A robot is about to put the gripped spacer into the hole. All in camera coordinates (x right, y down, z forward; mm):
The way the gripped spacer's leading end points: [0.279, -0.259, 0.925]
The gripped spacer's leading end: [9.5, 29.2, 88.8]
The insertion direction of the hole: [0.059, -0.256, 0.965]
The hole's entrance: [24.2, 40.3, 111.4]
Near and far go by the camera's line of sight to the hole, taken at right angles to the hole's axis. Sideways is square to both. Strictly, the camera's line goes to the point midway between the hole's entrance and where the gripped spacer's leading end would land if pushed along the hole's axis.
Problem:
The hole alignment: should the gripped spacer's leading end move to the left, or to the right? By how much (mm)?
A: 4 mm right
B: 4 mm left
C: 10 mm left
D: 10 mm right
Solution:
D
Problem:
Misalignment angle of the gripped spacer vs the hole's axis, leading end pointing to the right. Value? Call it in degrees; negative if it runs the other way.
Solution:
13
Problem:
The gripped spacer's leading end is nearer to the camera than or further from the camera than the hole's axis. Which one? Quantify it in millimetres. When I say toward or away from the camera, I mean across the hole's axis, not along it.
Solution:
19 mm nearer
